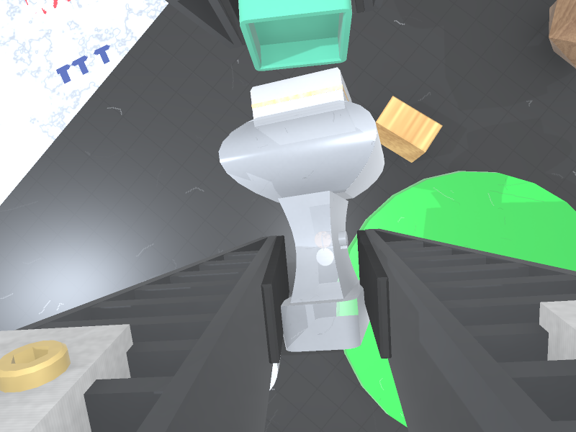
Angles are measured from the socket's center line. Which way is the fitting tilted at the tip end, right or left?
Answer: Left
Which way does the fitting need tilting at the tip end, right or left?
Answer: Right
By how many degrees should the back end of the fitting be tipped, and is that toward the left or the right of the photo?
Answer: 3.1°, toward the left.
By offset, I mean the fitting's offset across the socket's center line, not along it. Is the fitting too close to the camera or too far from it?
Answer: Too far
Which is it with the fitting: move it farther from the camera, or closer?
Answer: Move it closer to the camera, 2 mm.
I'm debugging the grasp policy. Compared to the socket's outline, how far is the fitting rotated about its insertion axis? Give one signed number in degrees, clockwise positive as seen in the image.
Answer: -11.0°
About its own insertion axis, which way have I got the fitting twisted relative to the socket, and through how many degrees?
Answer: Counterclockwise, through 11.0 degrees.
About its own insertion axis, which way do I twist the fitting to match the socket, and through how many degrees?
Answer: Clockwise, through 11.0 degrees.
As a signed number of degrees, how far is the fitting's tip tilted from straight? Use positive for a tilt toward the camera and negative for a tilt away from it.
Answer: +2.2°
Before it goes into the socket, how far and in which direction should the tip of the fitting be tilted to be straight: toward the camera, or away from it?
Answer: 2.2° away from the camera
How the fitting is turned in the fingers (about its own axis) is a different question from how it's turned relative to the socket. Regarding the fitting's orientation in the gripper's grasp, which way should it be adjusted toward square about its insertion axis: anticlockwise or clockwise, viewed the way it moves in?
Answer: Clockwise
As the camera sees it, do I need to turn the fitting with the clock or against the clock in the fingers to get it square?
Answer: with
